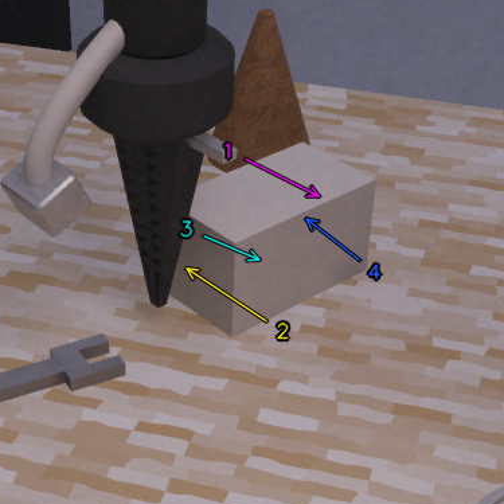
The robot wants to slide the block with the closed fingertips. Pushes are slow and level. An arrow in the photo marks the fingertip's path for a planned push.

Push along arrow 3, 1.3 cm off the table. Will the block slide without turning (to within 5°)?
Yes
